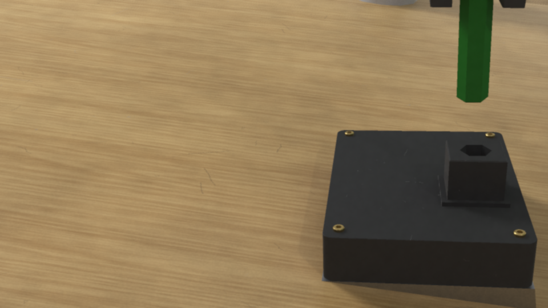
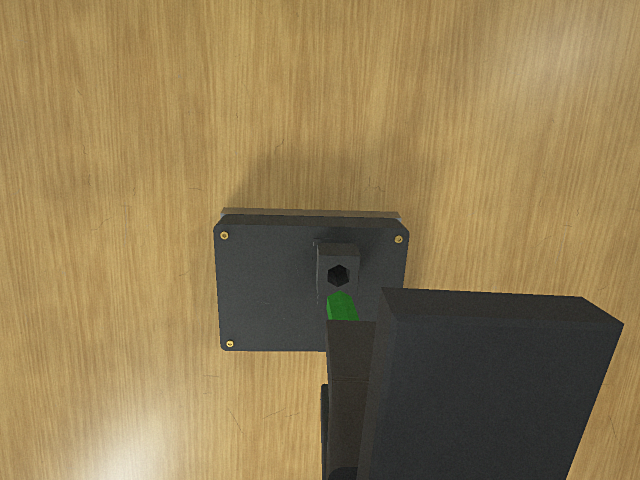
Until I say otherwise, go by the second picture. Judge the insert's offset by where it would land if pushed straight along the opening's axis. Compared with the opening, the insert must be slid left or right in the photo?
Right
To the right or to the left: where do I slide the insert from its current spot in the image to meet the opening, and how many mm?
To the right, 2.3 mm
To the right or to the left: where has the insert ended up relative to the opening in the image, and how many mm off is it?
To the left, 2.3 mm
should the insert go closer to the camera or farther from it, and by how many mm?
closer to the camera, 1.8 mm
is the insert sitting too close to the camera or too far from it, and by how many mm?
too far from the camera, 1.8 mm
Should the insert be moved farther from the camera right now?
No
